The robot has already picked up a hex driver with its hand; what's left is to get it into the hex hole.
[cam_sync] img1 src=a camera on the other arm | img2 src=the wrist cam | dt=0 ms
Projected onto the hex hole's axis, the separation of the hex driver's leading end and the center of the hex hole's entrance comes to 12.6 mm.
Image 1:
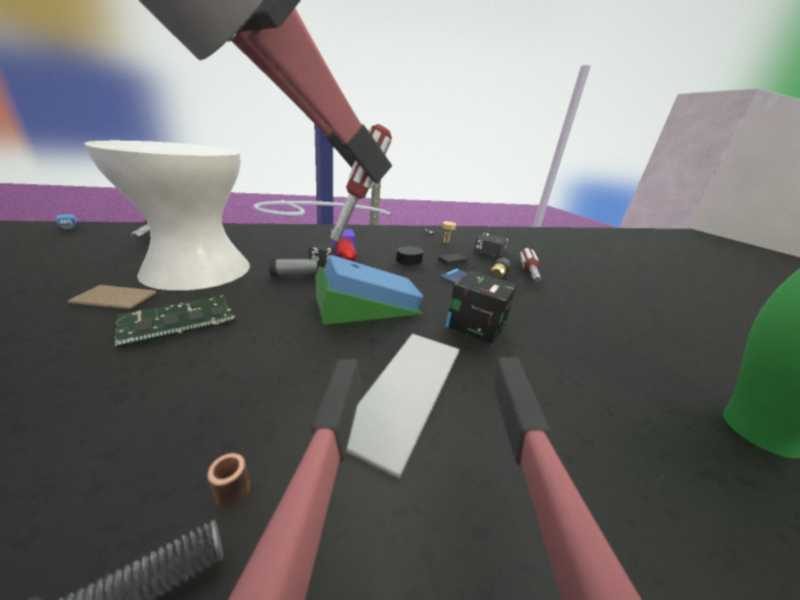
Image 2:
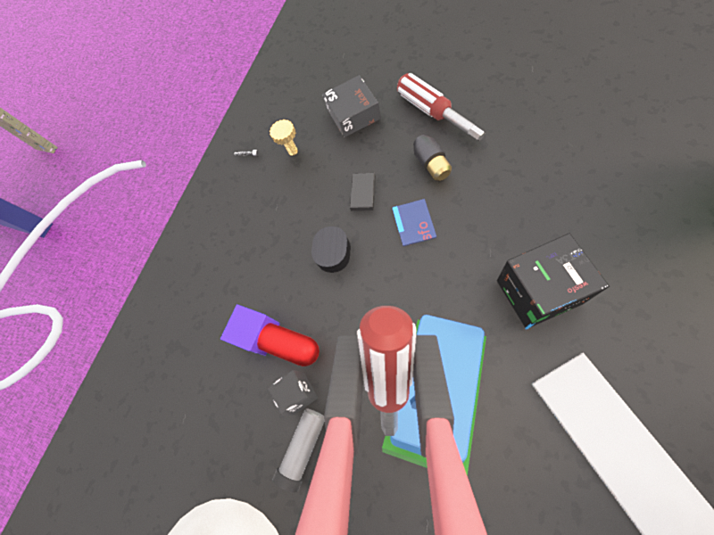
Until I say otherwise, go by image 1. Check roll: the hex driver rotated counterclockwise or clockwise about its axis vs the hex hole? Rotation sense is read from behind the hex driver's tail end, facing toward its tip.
Counterclockwise
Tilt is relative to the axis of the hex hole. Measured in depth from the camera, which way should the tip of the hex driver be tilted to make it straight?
Away from the camera
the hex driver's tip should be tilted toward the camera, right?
no
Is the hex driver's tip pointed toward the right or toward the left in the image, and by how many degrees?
Toward the left, 3°
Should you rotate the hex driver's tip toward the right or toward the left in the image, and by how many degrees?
Toward the right, 3°
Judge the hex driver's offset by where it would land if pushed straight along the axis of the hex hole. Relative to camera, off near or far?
Far
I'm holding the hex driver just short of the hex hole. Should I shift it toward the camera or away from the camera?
I should shift it toward the camera.
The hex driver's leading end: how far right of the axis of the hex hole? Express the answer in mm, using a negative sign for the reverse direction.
-22.1
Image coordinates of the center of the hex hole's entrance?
(355, 265)
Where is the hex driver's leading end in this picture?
(334, 239)
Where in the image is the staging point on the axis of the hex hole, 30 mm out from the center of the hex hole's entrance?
(369, 230)
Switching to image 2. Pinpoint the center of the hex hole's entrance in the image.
(417, 402)
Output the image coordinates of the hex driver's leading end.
(389, 428)
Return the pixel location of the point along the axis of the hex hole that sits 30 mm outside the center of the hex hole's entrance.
(420, 379)
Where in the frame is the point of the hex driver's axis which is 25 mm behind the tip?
(389, 406)
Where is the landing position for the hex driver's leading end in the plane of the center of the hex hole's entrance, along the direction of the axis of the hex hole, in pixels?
(390, 436)
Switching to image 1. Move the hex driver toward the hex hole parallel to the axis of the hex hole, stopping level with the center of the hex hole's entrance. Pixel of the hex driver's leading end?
(329, 254)
